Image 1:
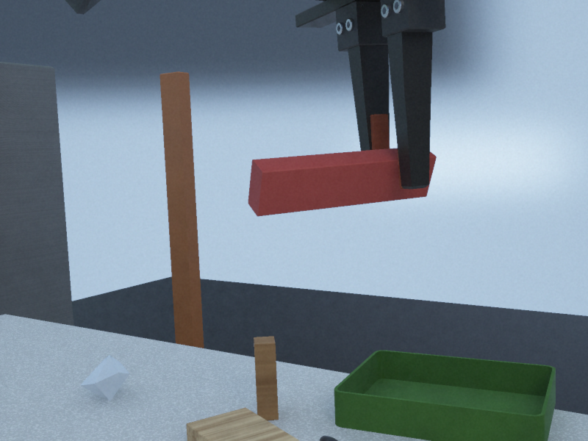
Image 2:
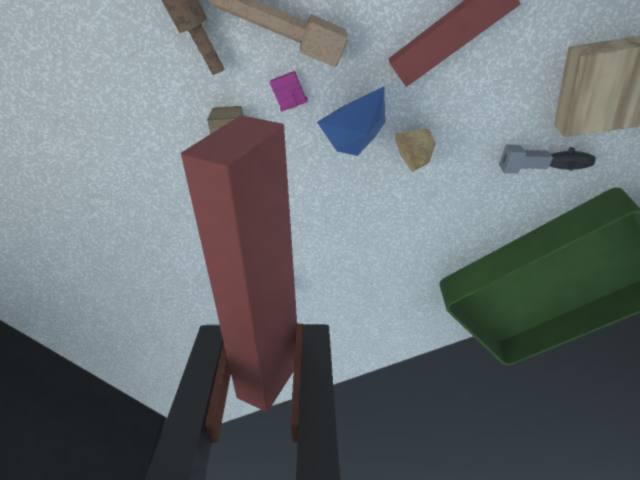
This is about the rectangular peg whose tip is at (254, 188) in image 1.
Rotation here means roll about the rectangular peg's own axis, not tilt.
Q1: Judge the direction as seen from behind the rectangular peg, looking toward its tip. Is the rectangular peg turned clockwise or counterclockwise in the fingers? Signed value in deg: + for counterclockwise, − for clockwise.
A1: 26

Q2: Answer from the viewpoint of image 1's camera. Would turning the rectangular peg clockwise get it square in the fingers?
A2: no

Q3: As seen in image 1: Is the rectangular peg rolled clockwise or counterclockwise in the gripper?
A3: clockwise
